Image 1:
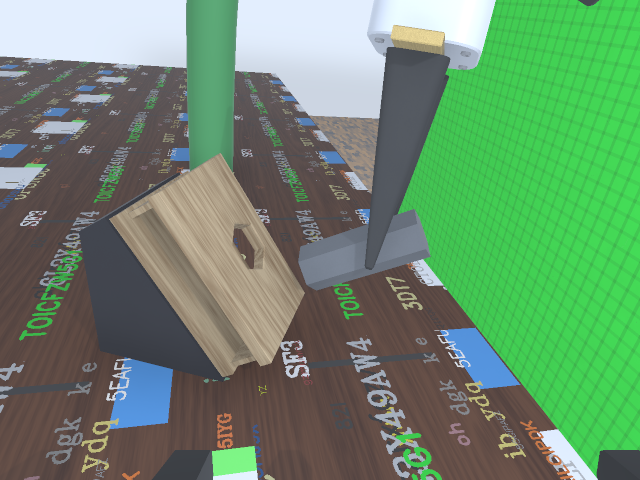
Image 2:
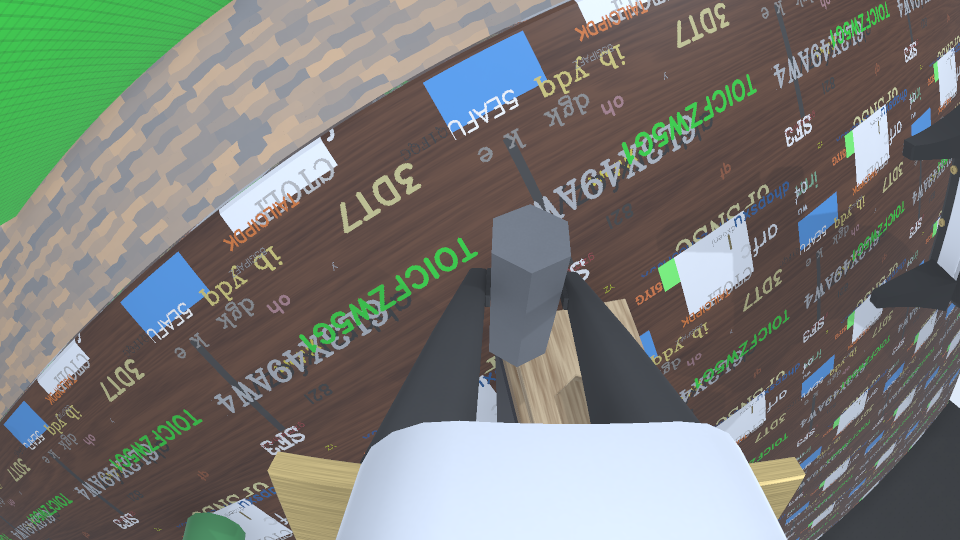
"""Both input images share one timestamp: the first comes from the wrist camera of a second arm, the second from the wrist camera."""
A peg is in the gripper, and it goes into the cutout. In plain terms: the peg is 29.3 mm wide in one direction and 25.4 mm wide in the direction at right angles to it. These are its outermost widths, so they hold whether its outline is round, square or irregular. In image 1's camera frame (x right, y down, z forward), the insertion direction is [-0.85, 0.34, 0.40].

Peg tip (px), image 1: (308, 268)
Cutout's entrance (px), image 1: (249, 245)
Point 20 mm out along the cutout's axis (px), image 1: (279, 233)
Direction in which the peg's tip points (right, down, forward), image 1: [-0.91, 0.30, 0.30]
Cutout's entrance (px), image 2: (585, 404)
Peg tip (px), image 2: (517, 337)
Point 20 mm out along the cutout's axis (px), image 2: (599, 393)
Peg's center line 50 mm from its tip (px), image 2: (525, 276)
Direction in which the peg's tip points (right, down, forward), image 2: [0.01, 0.58, 0.82]
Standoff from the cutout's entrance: 10.7 mm
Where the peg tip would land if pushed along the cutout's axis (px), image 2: (513, 346)
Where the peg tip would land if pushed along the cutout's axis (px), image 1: (294, 273)
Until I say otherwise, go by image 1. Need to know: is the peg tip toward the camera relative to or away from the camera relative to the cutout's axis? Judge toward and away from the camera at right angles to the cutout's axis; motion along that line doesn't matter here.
Away
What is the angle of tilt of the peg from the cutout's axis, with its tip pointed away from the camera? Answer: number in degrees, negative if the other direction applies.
-6.0
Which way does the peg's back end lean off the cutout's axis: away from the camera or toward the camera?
Away
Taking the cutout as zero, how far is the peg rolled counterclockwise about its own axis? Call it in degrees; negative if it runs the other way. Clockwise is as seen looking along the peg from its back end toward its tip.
-15.4
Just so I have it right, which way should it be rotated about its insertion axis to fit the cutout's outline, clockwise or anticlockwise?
Anticlockwise
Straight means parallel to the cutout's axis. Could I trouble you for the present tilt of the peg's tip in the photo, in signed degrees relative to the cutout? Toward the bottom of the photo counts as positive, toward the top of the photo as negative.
-3.3°
